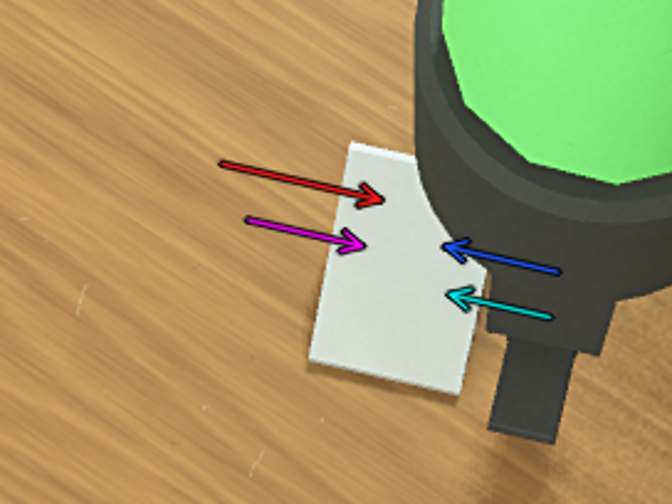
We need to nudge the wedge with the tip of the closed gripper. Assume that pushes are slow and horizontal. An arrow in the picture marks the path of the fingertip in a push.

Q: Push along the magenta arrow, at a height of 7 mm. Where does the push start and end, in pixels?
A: From (248, 220) to (361, 246)

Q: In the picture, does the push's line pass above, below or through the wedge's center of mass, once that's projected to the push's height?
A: Through it

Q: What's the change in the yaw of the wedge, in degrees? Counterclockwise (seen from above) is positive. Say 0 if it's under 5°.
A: 0
